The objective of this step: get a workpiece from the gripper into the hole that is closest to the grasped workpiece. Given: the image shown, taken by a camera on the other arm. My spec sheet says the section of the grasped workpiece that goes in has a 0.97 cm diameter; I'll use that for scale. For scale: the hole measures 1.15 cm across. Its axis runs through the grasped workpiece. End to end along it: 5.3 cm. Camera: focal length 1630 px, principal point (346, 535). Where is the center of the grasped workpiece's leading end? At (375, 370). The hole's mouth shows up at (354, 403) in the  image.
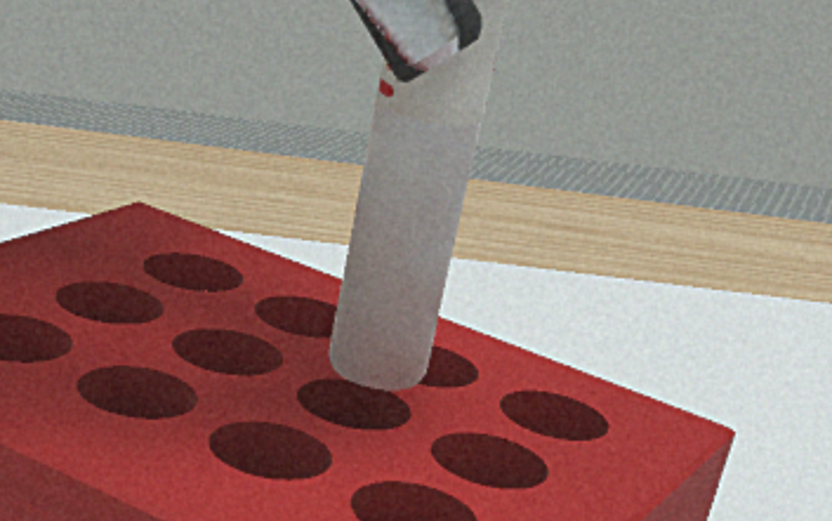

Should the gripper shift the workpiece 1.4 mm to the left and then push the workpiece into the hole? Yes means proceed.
Yes. It's already straight, so go ahead.
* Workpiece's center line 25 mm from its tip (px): (426, 119)
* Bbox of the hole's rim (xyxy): [297, 378, 410, 430]
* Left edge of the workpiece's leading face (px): (332, 361)
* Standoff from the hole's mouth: 4.0 mm
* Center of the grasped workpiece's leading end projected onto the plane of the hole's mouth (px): (368, 406)
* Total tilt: 0 degrees
